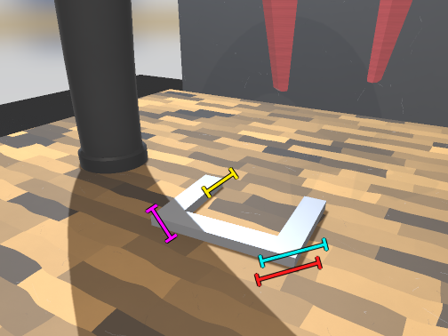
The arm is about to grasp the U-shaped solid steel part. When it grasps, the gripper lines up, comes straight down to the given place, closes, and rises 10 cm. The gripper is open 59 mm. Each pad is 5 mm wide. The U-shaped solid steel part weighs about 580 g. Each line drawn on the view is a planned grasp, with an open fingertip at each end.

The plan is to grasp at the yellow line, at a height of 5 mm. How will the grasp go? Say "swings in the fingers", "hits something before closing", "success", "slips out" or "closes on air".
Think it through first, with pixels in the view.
Open fingertips: (206, 192) and (233, 173)
Way in: a finger hits the U-shaped solid steel part at (207, 188).
Answer: hits something before closing
